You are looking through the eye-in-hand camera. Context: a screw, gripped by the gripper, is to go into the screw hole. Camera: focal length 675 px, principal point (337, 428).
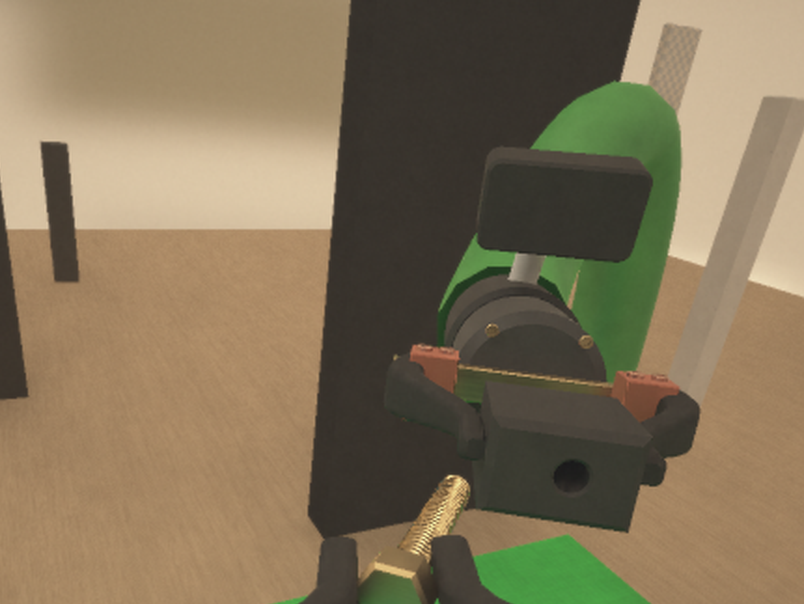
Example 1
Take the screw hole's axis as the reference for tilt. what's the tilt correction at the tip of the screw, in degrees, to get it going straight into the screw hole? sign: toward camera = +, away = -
+5°

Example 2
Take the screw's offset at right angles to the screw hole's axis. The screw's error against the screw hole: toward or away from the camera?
Toward

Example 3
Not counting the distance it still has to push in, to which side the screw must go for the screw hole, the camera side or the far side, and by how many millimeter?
To the far side, 8.7 mm.

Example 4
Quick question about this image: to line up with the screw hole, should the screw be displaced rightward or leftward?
It should be displaced rightward.

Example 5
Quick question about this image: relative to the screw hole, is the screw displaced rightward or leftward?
It's displaced leftward.

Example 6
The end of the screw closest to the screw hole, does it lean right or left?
It leans right.

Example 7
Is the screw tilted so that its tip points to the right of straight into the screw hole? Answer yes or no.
yes

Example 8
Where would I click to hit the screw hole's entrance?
(571, 478)

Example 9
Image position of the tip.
(455, 489)

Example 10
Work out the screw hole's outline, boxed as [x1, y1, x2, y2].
[554, 462, 590, 494]

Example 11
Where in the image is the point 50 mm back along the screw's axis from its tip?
(400, 581)

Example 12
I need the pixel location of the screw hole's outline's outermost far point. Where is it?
(575, 493)

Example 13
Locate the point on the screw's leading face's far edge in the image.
(458, 504)

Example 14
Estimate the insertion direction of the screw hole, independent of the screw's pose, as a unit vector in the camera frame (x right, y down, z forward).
[0.16, -0.29, 0.94]

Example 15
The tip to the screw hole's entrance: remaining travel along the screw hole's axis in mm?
13.4 mm

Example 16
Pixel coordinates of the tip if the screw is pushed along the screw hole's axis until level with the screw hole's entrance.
(454, 471)

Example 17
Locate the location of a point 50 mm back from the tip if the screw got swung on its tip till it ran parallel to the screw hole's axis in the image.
(456, 596)
